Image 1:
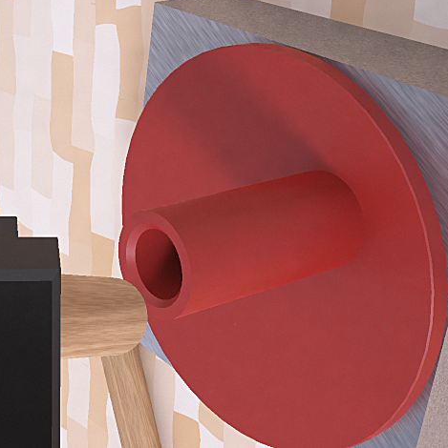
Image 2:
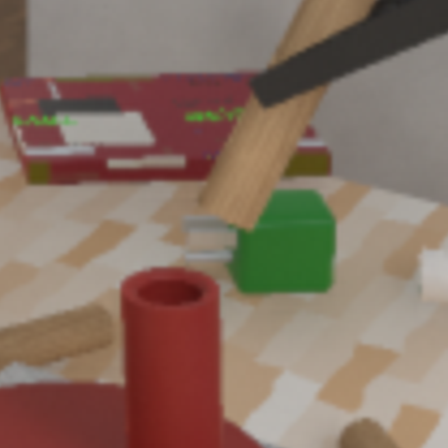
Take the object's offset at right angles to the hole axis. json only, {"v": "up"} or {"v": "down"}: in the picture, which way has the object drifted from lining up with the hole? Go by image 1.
{"v": "down"}
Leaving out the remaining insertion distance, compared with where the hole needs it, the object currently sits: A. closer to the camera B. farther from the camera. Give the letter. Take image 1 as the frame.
A
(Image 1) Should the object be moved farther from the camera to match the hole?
Yes
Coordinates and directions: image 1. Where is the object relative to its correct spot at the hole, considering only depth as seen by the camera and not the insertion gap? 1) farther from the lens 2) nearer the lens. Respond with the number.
2
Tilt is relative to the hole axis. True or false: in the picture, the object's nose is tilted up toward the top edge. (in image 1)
False
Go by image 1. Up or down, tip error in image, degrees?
Down 8°
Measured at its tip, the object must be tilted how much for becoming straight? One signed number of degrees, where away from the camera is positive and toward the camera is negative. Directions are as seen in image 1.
-30°
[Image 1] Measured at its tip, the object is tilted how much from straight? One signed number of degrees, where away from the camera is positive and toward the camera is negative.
+30°
